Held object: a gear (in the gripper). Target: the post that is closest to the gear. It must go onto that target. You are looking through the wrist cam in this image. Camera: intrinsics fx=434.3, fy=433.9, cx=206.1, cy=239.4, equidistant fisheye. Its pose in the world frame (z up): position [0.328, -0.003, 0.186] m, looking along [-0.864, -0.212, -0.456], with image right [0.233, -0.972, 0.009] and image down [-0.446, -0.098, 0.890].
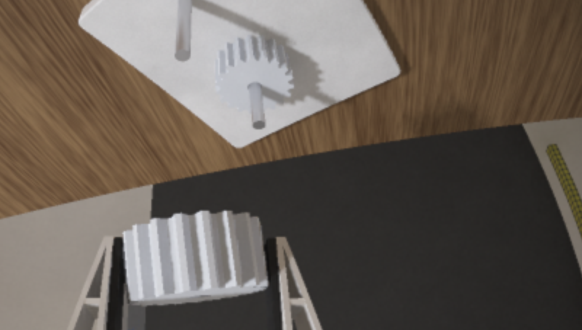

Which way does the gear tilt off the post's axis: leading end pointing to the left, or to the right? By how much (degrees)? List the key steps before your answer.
Leading end at (191,231)
10 mm back along its center line: (195,267)
If it were straight, that would be at (190,264)
The difference has a component of 4.7 px to the right
At about 3.74 px/mm, that's 4.7 / 3.74 = 1.3 mm
Its tail end leans asin(1.3 / 10) = 7° that way, so its leading end points to the left
Answer: left, 7 degrees

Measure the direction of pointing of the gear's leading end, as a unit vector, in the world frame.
[0.22, 0.17, -0.96]

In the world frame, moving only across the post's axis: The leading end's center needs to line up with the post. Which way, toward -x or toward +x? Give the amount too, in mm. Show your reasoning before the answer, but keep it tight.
Move to the right ≈ -4.1 mm, along [0.18, -0.98, 0.00]
Move further from the camera ≈ -0.2 mm, along [-0.98, -0.18, 0.00]
x: -4.1 × 0.18 + -0.2 × -0.98 = -0.5 mm
Answer: -x, 0.5 mm

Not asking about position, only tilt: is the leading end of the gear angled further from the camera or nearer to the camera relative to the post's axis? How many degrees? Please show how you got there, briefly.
Leading end at (191,231)
10 mm back along its center line: (195,267)
If it were straight, that would be at (190,264)
The difference has a component of 3.7 px further from the camera
At about 1.51 px/mm, that's 3.7 / 1.51 = 2.5 mm
Its tail end leans asin(2.5 / 10) = 14° that way, so its leading end points nearer to the camera
Answer: nearer, 14 degrees

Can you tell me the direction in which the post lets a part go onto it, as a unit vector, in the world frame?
[0.00, 0.00, -1.00]

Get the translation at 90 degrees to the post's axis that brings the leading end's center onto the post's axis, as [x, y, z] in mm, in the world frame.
[-0.6, 4.1, 0.0]

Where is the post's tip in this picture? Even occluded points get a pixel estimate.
(182,55)

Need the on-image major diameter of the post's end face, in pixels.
16 px

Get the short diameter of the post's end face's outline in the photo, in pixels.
12 px

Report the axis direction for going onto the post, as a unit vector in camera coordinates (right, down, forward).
[-0.01, -0.89, 0.46]

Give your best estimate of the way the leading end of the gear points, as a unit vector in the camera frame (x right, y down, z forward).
[-0.12, -0.97, 0.21]

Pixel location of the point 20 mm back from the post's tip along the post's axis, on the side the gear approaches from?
(180,90)

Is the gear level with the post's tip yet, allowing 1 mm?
no

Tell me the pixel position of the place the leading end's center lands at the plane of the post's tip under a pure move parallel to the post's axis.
(193,56)

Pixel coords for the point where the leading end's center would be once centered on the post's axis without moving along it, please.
(176,230)
